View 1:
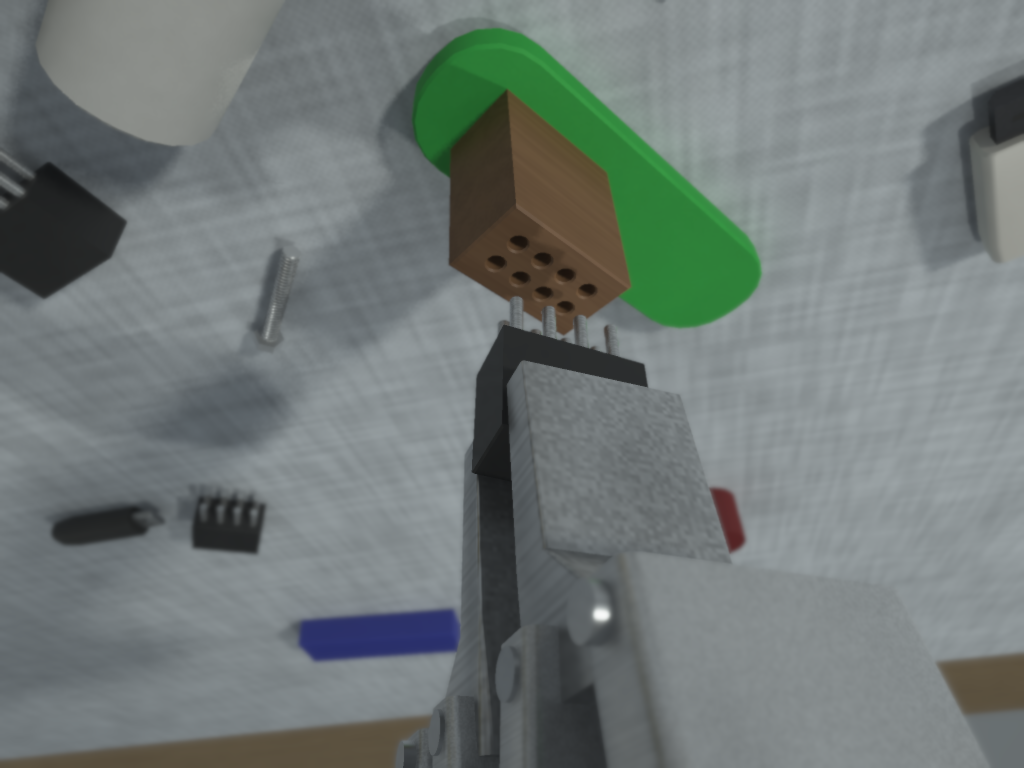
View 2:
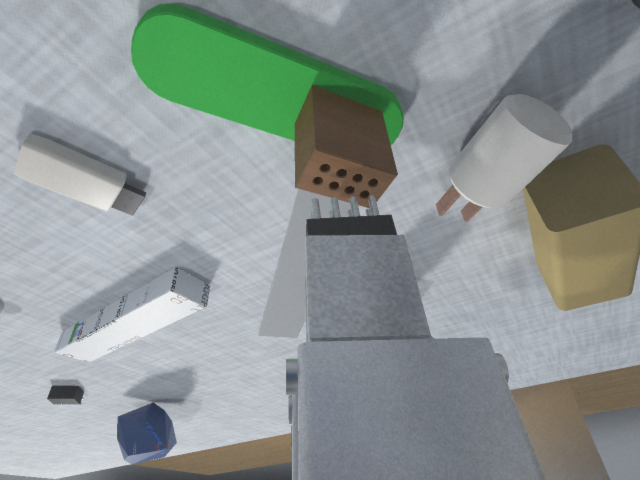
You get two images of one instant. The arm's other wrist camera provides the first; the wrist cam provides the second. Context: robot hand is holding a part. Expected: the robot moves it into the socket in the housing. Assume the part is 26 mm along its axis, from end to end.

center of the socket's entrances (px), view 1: (542, 278)
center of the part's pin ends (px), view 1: (557, 326)
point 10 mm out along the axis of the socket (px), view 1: (547, 324)
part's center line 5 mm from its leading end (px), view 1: (558, 350)
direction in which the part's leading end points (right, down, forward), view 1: [0.00, -0.76, 0.65]
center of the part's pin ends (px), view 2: (342, 205)
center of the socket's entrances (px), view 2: (346, 182)
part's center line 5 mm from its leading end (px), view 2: (345, 219)
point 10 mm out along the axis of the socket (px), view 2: (349, 207)
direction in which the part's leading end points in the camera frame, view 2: [-0.10, -0.79, 0.60]
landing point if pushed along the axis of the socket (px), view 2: (339, 181)
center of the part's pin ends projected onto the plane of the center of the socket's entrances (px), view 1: (552, 282)
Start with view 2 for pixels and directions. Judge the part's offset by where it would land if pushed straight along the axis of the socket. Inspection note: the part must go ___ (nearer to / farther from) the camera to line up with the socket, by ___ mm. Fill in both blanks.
Farther from, 0.6 mm
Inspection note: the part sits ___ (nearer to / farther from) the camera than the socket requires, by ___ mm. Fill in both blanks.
Nearer to, 0.6 mm
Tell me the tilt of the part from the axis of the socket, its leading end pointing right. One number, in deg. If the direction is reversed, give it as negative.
-3
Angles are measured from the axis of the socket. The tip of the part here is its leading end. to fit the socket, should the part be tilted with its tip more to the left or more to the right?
right
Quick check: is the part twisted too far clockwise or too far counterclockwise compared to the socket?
counterclockwise
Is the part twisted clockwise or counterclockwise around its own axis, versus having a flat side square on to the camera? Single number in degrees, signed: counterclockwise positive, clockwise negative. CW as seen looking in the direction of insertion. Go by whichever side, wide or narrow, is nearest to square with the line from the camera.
-12
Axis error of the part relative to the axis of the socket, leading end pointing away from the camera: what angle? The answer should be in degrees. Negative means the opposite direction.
-2
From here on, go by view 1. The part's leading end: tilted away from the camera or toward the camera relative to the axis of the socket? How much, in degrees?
away, 3 deg
